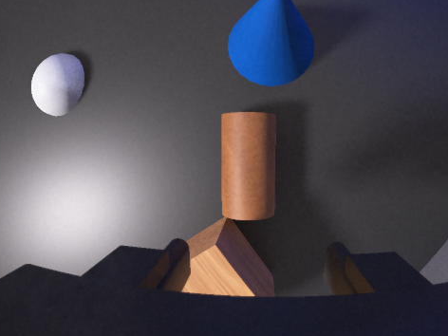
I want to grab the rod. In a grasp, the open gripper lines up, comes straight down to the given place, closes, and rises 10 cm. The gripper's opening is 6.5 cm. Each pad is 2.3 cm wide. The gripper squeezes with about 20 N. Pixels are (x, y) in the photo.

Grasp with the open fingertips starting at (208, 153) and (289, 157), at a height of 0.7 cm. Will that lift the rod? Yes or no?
Yes
